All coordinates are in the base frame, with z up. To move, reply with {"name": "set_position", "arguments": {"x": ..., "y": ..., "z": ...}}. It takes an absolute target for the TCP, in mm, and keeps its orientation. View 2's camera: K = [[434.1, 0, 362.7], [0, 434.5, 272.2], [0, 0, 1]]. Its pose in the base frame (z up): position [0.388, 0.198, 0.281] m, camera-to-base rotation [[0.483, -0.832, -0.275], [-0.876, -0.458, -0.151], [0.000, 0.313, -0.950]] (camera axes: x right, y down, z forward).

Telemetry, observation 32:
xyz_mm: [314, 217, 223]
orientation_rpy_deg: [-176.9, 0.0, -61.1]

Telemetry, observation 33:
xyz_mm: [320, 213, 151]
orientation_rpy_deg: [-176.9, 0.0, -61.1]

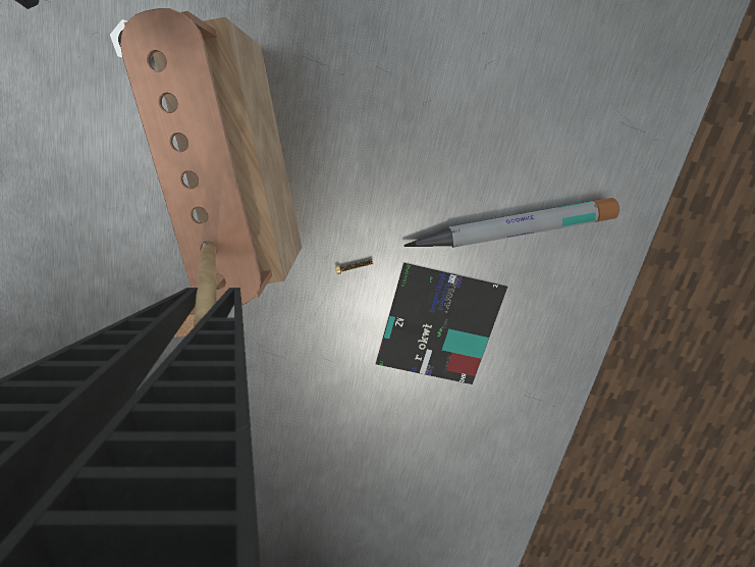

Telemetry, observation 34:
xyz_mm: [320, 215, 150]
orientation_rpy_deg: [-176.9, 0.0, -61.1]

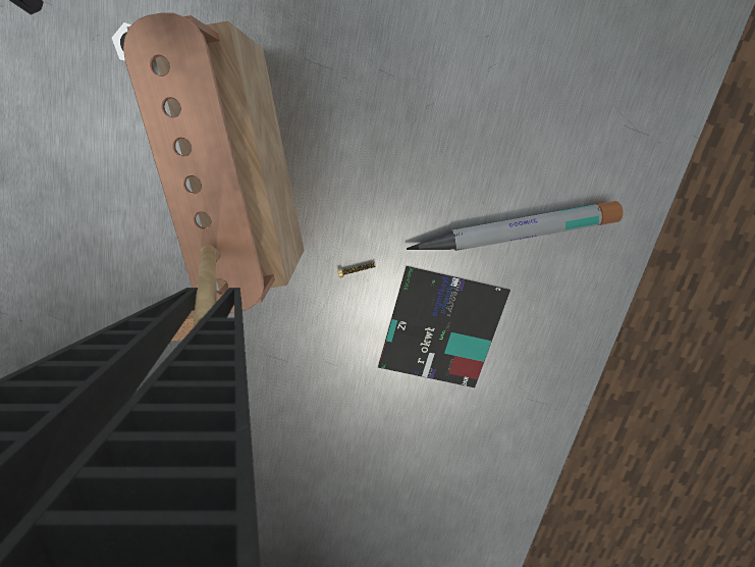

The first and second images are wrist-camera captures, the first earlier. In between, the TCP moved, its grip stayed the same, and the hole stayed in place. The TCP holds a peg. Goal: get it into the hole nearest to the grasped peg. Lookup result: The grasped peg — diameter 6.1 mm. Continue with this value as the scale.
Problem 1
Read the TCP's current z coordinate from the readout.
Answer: 150 mm
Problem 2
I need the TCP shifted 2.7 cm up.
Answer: {"name": "set_position", "arguments": {"x": 320, "y": 215, "z": 177}}
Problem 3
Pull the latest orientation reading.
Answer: [-176.9, 0.0, -61.1]
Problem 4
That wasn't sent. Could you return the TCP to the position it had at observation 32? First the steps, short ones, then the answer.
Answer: Now at [320, 215, 150]
Move by [-6, 2, 73]
x: 320 - 6 = 314
y: 215 + 2 = 217
z: 150 + 73 = 223
So: {"name": "set_position", "arguments": {"x": 314, "y": 217, "z": 223}}
